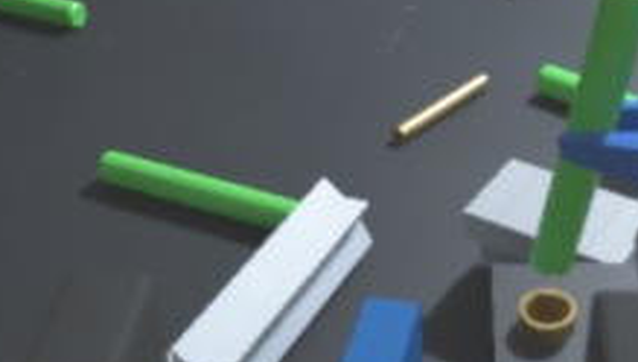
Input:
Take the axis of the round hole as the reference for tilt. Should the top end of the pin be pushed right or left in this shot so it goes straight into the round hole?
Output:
Left.
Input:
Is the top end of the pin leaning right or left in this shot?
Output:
Right.
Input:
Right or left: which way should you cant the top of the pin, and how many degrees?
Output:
Left, 9.7 degrees
